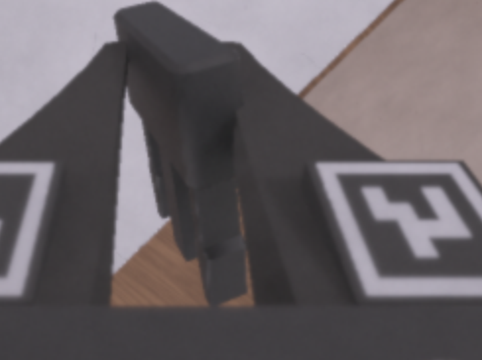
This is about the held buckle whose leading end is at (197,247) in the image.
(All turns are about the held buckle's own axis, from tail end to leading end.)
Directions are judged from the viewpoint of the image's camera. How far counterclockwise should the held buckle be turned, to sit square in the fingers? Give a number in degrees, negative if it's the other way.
-19
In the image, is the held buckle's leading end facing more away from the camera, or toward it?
Away
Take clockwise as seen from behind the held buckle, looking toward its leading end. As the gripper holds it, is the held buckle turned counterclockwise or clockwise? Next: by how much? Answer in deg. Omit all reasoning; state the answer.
Counterclockwise, 19°
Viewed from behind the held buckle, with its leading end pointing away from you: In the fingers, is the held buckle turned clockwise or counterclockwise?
Counterclockwise
